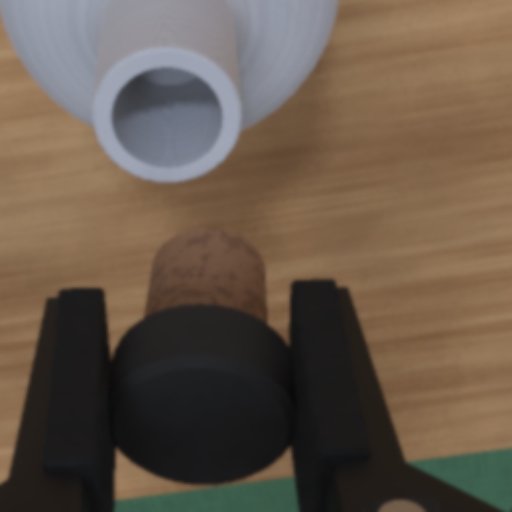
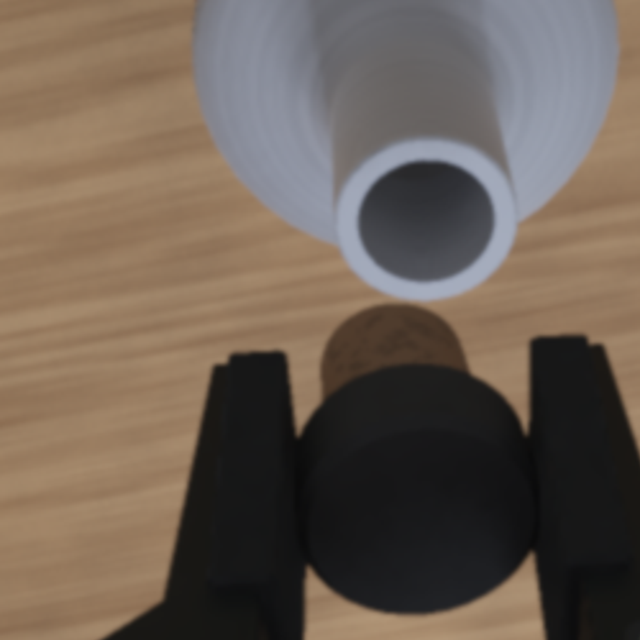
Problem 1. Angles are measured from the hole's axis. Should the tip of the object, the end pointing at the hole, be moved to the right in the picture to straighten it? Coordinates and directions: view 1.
No
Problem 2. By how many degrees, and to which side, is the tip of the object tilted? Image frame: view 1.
3° to the right
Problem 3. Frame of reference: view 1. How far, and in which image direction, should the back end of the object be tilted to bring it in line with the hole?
3° to the right
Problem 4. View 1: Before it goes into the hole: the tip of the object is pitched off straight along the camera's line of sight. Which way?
Toward the lens
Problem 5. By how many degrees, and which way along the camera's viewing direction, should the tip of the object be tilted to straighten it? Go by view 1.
4° away from the camera
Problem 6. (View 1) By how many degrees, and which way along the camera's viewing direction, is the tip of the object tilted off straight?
4° toward the camera
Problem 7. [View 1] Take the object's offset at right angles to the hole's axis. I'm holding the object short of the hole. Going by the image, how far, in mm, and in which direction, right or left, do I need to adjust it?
5.5 mm, left
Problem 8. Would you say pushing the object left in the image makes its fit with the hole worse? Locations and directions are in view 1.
No
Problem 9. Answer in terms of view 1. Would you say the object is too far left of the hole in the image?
No
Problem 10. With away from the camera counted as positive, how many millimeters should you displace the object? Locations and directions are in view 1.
-3.0 mm
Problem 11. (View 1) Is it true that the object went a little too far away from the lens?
Yes
